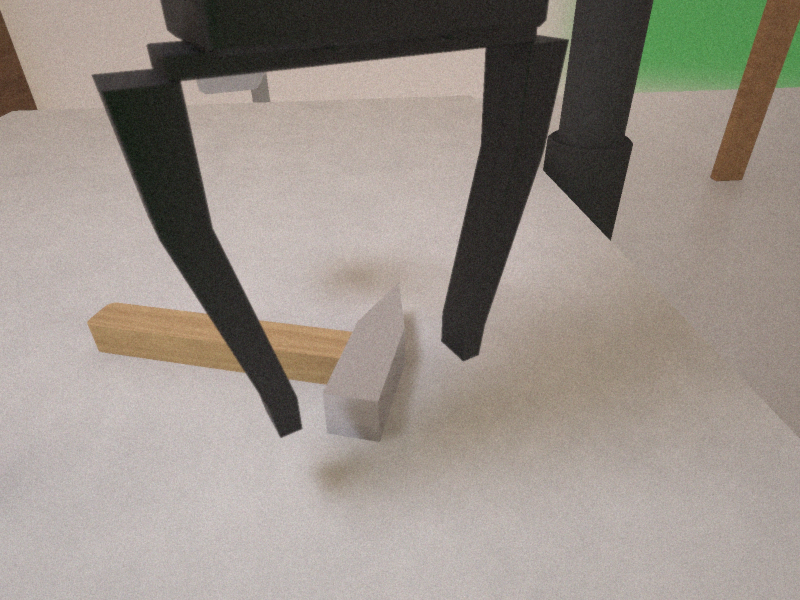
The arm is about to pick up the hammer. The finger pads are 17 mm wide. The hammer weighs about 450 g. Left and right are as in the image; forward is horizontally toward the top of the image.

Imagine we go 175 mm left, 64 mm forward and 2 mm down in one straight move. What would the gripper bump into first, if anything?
Nothing
